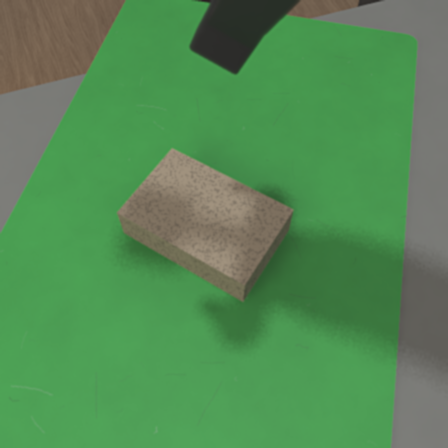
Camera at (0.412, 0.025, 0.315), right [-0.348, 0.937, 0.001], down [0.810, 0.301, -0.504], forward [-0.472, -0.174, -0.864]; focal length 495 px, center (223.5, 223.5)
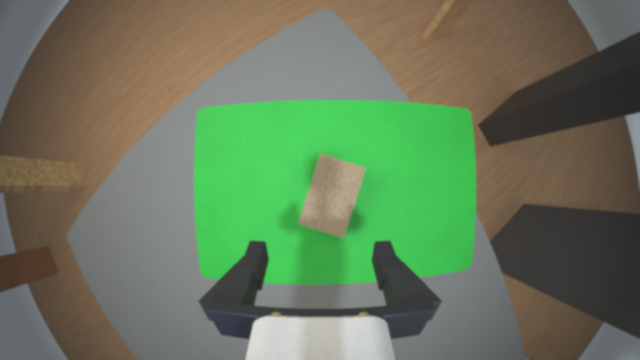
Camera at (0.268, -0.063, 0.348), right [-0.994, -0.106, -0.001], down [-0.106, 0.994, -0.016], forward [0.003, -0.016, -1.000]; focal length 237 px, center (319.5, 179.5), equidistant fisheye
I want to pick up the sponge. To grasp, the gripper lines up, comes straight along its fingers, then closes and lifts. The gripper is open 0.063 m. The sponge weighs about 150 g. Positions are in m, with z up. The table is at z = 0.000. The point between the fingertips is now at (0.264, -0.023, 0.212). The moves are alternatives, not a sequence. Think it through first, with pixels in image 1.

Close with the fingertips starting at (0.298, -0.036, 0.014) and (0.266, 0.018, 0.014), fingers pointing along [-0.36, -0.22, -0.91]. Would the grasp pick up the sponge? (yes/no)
Open fingertips: (197, 286) and (290, 270)
Their height above the table: 0.014 m
Way in: clear.
The fingers overlap it by 0.016 m from their tips.
They meet a corner or a slope.
That's too steep for friction to hold.
Answer: no

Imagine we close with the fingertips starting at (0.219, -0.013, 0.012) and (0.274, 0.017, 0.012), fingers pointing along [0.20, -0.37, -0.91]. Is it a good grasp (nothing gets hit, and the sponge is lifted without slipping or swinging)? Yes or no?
Open fingertips: (267, 202) and (284, 281)
Their height above the table: 0.012 m
Way in: clear.
The fingers overlap it by 0.020 m from their tips.
They meet a corner or a slope.
That's too steep for friction to hold.
Answer: No
